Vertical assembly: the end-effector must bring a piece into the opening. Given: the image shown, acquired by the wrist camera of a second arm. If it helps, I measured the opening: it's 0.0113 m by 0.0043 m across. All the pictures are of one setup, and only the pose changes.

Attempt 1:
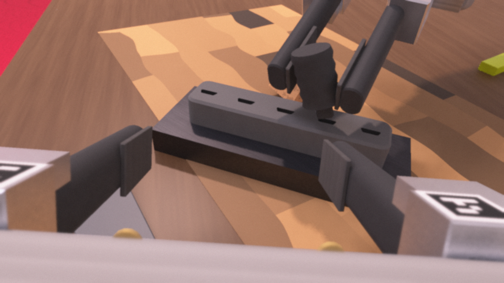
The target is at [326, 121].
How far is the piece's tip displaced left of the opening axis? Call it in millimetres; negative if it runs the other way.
1.2
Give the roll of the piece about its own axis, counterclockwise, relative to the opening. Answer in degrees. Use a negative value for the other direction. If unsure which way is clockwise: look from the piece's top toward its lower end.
2.1
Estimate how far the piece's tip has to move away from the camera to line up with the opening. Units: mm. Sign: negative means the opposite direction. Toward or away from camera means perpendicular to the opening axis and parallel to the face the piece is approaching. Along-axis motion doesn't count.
3.6
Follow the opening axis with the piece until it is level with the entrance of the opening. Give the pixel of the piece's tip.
[323, 124]
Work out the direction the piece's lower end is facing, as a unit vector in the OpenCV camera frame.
[0.29, 0.82, 0.50]

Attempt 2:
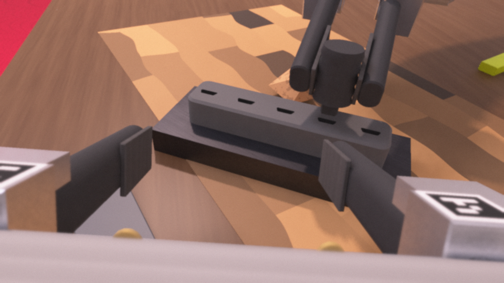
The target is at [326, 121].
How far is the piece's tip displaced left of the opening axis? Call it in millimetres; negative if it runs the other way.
0.0
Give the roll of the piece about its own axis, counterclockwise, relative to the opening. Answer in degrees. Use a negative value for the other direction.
0.0
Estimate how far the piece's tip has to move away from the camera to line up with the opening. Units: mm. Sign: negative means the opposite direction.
0.0
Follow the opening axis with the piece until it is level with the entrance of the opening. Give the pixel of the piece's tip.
[326, 121]
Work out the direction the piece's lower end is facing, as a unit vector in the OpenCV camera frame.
[-0.06, 0.78, 0.63]

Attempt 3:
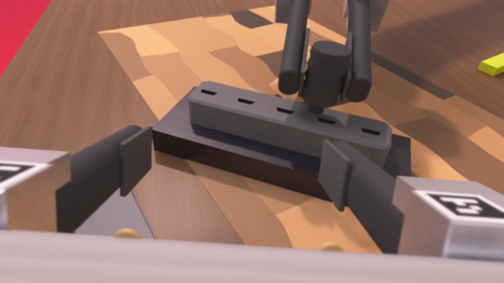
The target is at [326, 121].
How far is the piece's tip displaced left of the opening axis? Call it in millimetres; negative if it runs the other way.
7.7
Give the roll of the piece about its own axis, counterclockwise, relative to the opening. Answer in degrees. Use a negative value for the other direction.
10.3
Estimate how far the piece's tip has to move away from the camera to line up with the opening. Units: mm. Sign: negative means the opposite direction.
-4.9
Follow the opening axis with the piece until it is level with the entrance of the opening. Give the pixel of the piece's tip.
[314, 114]
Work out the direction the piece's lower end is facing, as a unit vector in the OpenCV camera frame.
[-0.10, 0.76, 0.64]

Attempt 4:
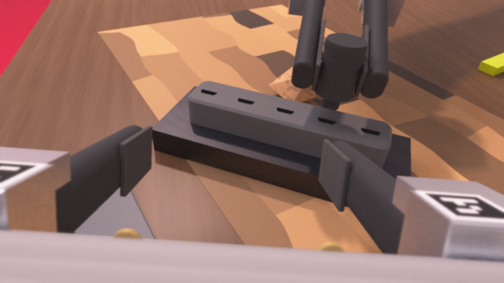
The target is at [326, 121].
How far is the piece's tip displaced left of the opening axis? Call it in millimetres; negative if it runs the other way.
-0.1
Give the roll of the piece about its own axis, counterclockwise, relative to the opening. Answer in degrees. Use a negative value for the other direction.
2.2
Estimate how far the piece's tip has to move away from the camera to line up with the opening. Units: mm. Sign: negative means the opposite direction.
-2.4
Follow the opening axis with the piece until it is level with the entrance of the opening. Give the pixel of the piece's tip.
[327, 119]
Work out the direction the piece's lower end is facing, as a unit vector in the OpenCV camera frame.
[-0.07, 0.77, 0.63]

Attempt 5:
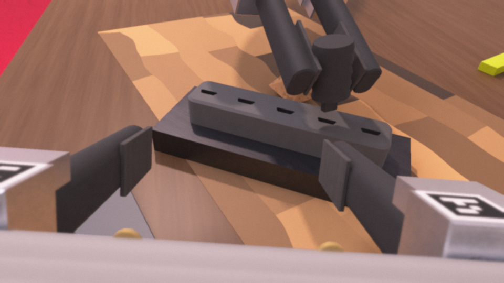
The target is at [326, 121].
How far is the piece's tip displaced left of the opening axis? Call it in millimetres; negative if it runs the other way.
-0.3
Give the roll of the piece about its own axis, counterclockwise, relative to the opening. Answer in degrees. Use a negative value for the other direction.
35.5
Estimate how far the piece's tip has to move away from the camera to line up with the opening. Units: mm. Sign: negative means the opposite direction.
0.0
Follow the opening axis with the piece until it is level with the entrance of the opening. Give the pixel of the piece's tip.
[327, 121]
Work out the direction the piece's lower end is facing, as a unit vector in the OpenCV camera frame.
[0.09, 0.79, 0.61]
